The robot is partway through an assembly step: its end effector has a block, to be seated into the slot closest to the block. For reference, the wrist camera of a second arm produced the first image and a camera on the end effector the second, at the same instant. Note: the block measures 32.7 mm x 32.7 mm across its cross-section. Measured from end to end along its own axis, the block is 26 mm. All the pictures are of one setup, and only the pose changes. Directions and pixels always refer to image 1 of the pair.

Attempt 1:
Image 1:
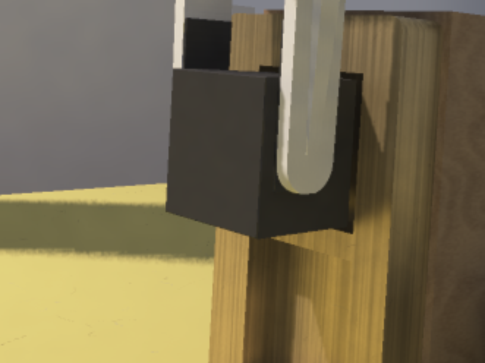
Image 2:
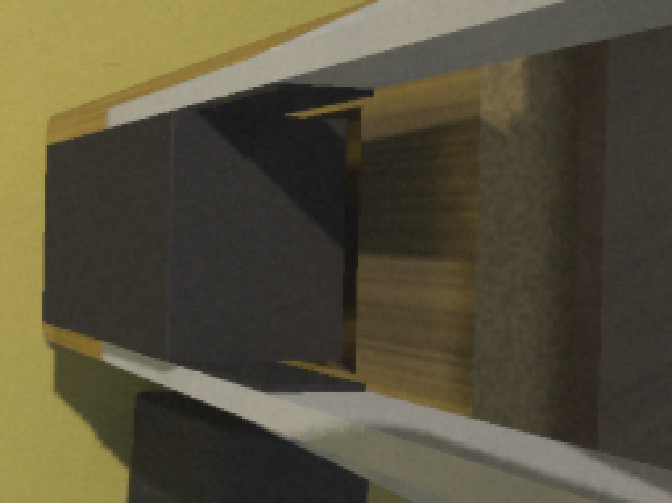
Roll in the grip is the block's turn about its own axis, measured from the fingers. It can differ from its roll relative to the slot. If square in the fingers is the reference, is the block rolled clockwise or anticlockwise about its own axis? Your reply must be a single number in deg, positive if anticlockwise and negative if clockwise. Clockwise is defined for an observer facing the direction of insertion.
0
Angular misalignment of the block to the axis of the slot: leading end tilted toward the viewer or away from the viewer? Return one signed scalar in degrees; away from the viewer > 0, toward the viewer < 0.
0
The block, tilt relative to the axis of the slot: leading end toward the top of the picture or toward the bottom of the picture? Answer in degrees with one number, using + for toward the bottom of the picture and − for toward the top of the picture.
0

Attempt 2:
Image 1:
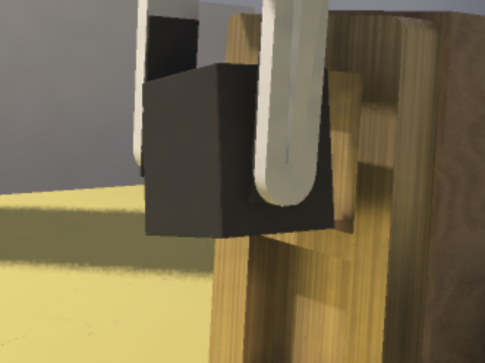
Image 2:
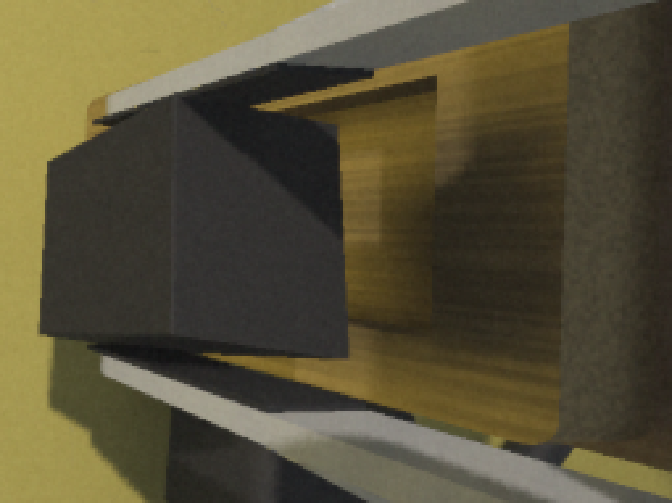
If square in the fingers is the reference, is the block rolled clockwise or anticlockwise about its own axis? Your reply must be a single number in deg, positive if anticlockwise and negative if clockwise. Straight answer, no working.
10
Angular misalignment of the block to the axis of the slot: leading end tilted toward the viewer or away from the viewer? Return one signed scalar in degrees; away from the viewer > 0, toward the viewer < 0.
-7
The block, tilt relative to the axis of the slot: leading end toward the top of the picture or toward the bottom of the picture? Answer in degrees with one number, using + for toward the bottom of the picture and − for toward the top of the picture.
1

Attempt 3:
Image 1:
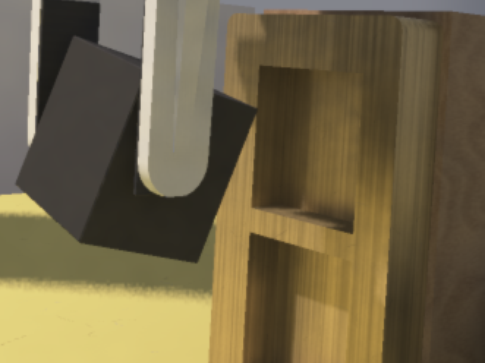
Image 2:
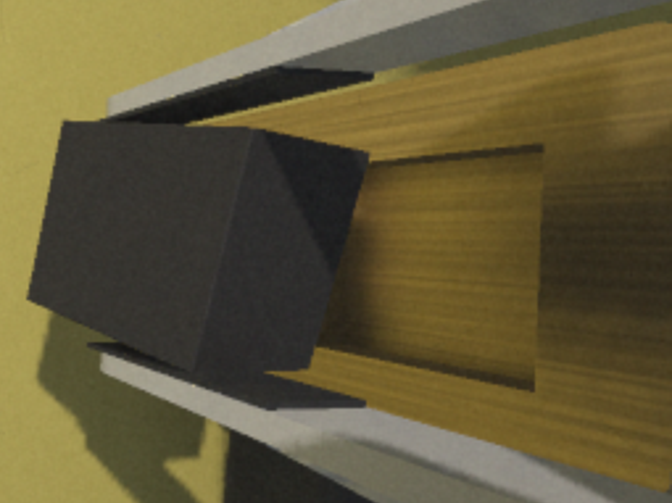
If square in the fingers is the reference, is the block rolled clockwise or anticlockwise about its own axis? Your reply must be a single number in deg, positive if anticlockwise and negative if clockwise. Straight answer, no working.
-11
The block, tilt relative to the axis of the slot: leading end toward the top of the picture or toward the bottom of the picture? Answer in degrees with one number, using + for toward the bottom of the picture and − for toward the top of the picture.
15

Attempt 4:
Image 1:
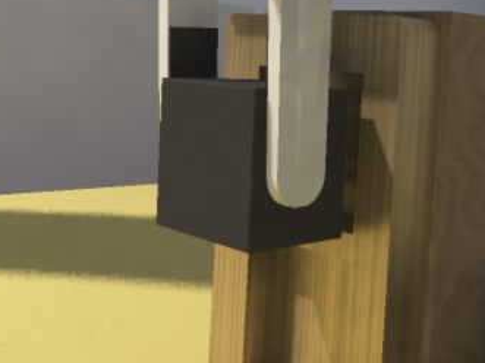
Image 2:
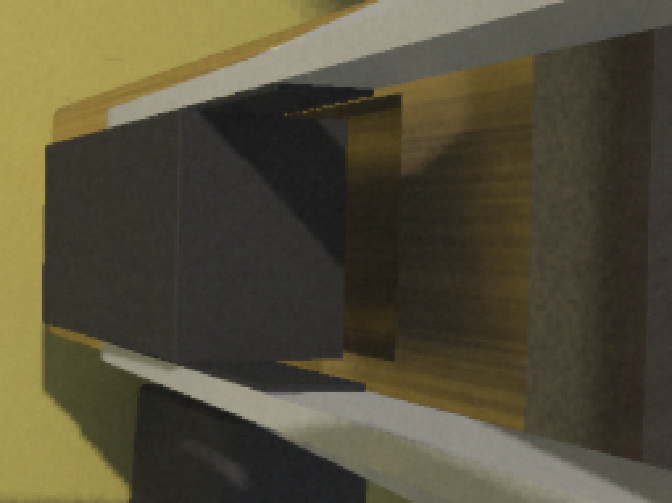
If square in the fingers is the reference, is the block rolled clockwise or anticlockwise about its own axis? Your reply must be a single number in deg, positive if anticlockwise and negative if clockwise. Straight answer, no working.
0
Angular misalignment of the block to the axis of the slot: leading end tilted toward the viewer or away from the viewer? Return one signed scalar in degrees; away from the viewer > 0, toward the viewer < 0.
0
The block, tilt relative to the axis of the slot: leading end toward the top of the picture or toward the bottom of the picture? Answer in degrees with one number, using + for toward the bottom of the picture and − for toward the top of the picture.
-1

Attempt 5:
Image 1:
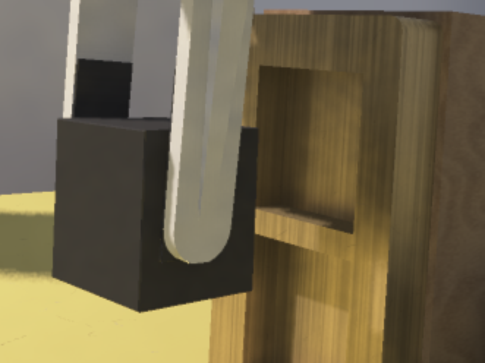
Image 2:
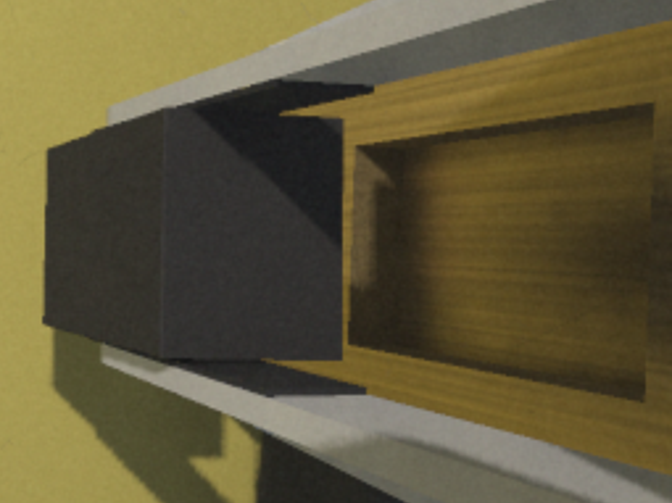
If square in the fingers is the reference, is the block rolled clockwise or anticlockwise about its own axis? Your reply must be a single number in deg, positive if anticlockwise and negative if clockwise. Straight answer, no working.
2
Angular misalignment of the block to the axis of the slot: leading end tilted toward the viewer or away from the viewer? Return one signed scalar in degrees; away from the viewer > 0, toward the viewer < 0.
0
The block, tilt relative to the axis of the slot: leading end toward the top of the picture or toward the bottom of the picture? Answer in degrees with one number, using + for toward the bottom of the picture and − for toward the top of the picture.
0

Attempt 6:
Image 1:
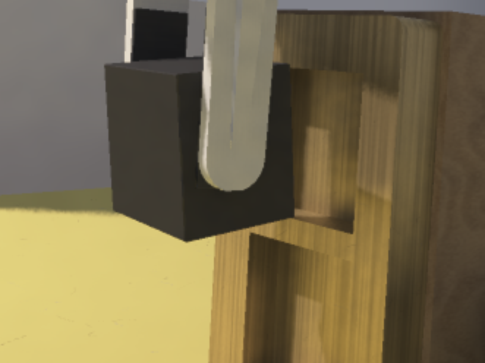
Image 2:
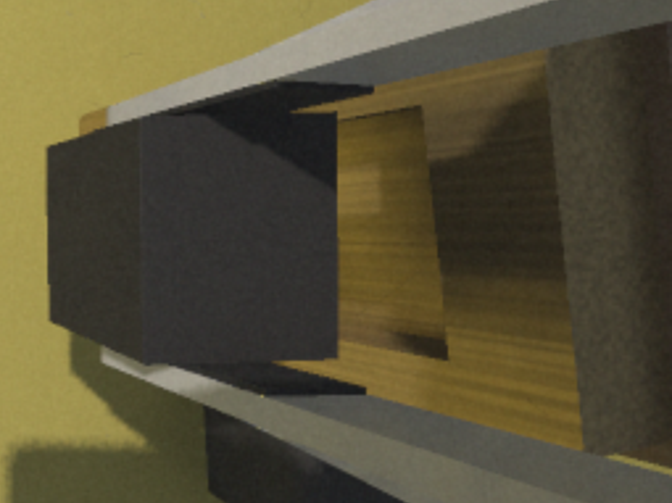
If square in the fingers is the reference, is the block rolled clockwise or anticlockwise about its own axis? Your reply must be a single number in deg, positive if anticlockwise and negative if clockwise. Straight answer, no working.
-1
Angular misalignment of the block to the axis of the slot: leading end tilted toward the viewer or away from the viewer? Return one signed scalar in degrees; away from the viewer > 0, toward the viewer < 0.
-7
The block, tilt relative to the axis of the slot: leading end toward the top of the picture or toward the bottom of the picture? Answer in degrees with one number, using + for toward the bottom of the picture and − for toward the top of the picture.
-6
